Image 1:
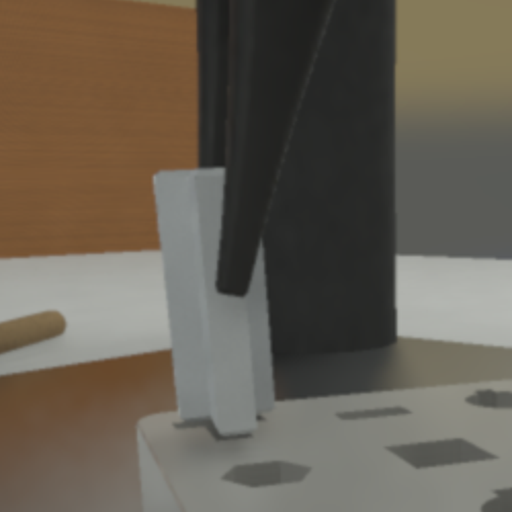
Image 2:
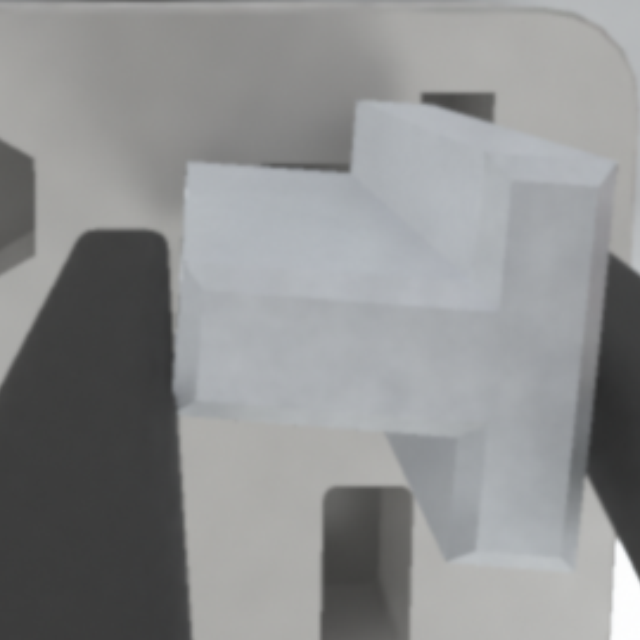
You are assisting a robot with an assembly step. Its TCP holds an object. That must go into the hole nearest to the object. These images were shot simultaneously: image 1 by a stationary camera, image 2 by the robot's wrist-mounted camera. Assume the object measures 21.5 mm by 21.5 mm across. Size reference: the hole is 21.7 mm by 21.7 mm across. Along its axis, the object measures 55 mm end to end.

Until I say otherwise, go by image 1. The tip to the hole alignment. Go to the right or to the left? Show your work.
Tip at (231, 423), hole at (225, 428)
Gap along the axis ≈ 2.9 mm
Pushed straight in, it lands at (232, 435)
Its miss has a component of 6.2 px to the right
Scale that way ≈ 4.42 px/mm
Offset = 6.2 / 4.42 = 1.4 mm
Final answer: Left
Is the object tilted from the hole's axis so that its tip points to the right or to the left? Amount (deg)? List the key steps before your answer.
Tip at (231, 423)
50 mm back along its center line: (210, 195)
If it were straight, that would be at (218, 194)
The difference has a component of 7.9 px to the left
At about 4.79 px/mm, that's 7.9 / 4.79 = 1.6 mm
Its back end leans asin(1.6 / 50) = 2° that way, so its tip points to the right
Final answer: 2° right
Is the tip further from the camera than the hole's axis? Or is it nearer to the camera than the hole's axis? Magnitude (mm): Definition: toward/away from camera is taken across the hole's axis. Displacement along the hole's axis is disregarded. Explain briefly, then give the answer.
Image 1: tip at (231, 423), hole at (225, 428)
Image 2: tip at (301, 212), hole at (375, 207)
Let g be the gap along the axis, d the offset away from image 1's camera, and s the offset to the right in image 1
s ≈ 1.4 mm
In image 1 it looks 1.1 mm out along the axis: 0.97 g + 0.23 d = 1.1
In image 2 it looks -4.4 mm out along the axis: 0.24 g + 0.81 d + 0.53 s = -4.4
Solving: g = 2.8 mm, d = -7.2 mm
Final answer: 7.2 mm nearer
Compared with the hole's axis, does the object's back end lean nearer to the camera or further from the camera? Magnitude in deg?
3° nearer
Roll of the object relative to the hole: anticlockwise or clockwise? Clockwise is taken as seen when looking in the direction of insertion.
Clockwise
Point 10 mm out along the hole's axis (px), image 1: (223, 386)
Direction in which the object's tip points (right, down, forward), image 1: [0.05, 0.96, 0.27]
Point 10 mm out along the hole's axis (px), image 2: (395, 227)
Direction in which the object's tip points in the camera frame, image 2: [0.04, -0.10, 0.99]
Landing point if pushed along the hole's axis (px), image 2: (297, 207)
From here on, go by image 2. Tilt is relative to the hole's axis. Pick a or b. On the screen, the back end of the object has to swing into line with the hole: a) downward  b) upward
a
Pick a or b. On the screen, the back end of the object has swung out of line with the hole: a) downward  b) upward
b
